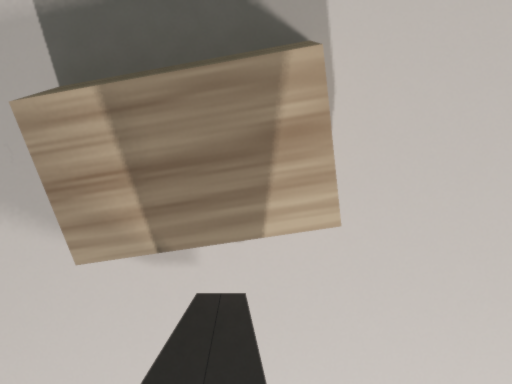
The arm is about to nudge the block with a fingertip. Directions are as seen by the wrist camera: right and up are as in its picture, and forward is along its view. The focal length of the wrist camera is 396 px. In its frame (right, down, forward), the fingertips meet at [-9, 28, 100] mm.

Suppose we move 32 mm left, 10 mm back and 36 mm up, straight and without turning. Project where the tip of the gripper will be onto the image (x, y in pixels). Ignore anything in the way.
[75, 156]

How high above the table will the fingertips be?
8 mm

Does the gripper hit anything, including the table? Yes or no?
Yes
